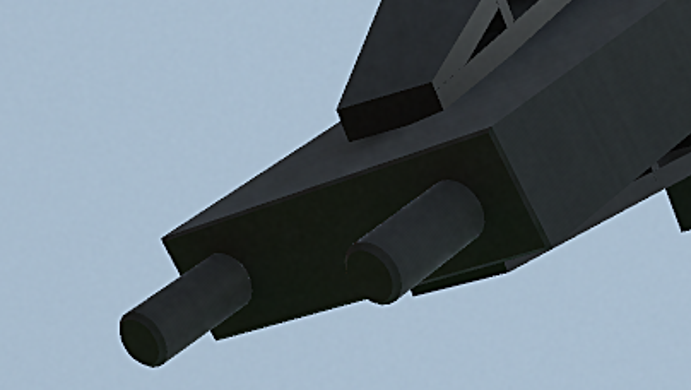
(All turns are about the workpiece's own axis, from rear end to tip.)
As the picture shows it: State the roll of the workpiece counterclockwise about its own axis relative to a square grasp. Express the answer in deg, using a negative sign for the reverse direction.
+7
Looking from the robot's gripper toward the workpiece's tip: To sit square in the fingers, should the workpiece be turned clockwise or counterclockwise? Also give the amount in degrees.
7° counterclockwise
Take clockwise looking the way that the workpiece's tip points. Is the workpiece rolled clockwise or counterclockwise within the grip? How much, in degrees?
7° clockwise
